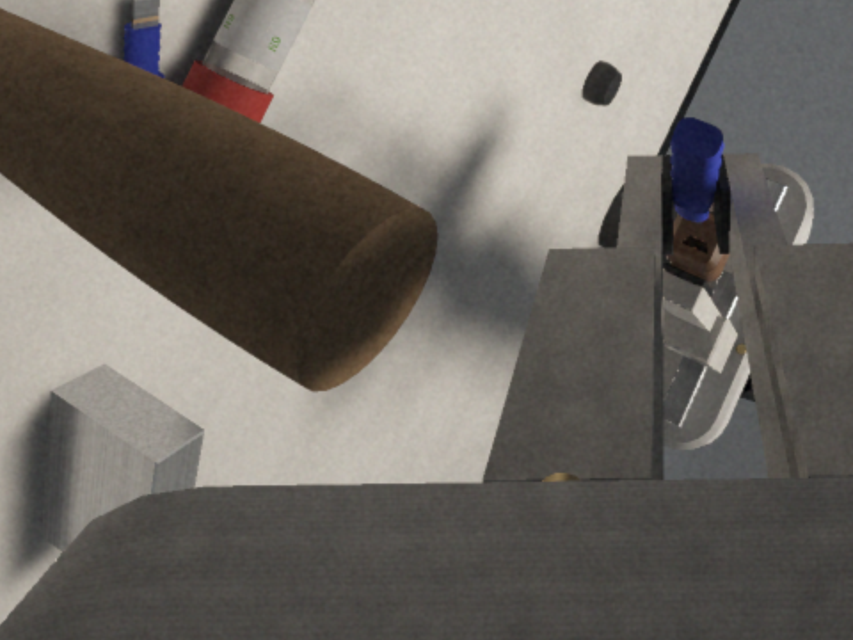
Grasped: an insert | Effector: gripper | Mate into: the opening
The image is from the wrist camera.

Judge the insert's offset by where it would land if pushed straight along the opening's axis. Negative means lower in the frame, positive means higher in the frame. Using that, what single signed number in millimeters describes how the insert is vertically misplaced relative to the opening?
+1.5 mm
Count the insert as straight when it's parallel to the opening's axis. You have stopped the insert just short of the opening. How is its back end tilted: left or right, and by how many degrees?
Right, 7°
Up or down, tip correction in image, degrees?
Down 2°
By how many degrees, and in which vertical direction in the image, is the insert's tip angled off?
2° up
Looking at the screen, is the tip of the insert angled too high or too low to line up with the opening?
Too high
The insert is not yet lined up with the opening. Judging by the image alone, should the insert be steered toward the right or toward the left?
Toward the left
